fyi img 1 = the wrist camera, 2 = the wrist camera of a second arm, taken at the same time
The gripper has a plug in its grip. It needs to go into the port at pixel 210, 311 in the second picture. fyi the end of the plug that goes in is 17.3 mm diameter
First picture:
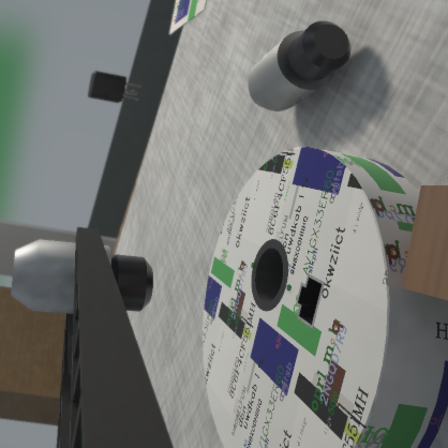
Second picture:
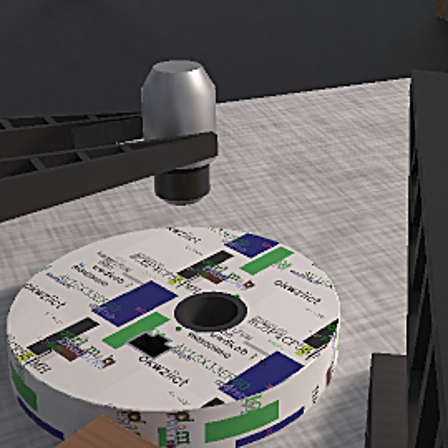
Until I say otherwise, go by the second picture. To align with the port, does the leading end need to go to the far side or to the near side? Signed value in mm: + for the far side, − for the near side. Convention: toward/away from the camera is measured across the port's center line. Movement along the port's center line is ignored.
-3.9
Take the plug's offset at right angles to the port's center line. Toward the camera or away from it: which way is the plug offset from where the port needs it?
Away
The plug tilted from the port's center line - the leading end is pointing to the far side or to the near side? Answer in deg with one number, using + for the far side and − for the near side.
-4.4
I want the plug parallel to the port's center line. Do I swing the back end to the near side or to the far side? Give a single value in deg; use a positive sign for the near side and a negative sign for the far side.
4.4
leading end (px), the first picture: [148, 284]
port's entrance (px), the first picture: [268, 274]
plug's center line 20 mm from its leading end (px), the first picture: [86, 279]
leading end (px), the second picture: [183, 198]
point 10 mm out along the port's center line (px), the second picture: [210, 285]
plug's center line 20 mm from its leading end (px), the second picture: [180, 138]
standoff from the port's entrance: 40.2 mm
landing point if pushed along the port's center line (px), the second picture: [184, 306]
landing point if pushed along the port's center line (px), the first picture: [267, 303]
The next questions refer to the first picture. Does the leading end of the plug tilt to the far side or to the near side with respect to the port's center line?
near side
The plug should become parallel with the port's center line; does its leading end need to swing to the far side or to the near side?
far side
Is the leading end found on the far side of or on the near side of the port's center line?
near side
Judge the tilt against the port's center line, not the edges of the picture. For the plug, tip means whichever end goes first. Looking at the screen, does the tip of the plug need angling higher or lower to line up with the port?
Lower
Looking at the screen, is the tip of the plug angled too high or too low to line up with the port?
Too high
